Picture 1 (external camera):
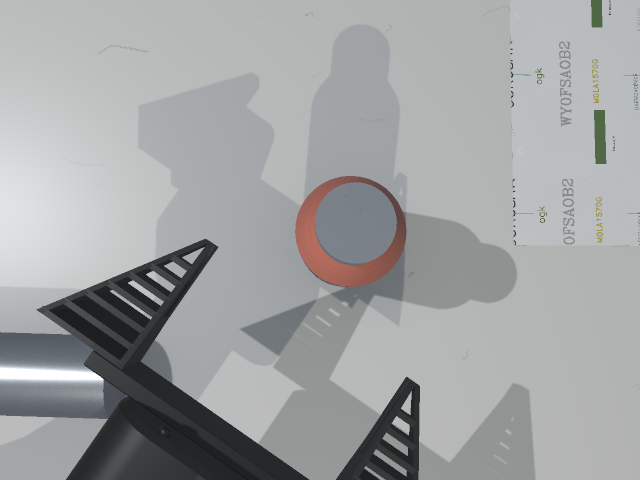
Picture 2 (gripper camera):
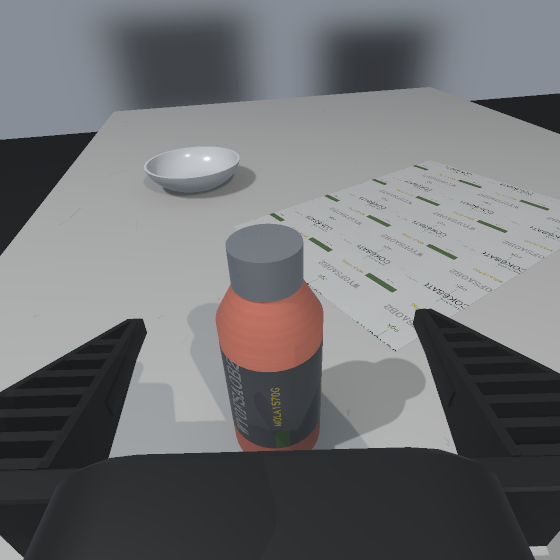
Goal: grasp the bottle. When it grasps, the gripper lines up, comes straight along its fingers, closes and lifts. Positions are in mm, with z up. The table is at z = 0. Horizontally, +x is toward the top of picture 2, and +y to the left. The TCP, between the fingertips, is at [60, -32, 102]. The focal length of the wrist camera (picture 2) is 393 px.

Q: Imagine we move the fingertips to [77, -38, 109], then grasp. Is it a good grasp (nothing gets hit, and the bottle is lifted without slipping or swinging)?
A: No

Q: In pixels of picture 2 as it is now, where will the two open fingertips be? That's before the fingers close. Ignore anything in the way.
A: [170, 275] and [420, 266]

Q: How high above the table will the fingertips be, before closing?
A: 109 mm

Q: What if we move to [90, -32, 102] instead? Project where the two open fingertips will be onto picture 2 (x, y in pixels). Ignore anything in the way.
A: [167, 270] and [391, 262]

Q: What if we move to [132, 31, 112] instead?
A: [44, 202] and [227, 194]

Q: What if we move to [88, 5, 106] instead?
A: [60, 268] and [287, 260]

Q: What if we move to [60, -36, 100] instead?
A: [159, 331] and [425, 322]

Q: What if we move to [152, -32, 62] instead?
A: [208, 267] and [356, 261]

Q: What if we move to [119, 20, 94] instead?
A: [68, 254] and [252, 247]

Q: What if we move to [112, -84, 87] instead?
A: [307, 266] and [497, 259]
